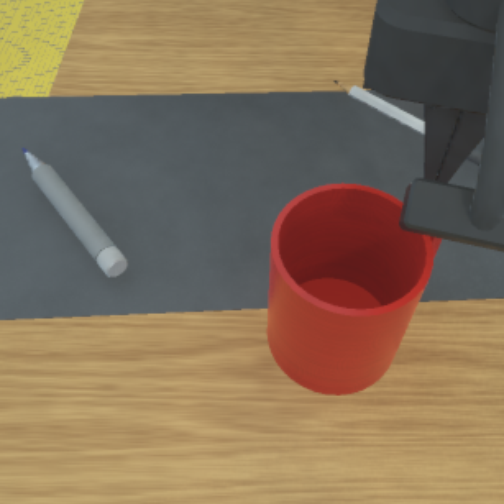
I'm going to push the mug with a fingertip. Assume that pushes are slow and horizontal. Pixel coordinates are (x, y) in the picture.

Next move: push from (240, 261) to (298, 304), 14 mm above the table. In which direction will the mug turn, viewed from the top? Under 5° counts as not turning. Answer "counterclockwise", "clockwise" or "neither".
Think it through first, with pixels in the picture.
In the picture, it goes mostly right.
The center of mass is at (347, 294). Projected to the push's height, it's at (342, 316).
The push's line passes below the center of mass.
Pushing right, below the center of mass, turns it counterclockwise.
Answer: counterclockwise
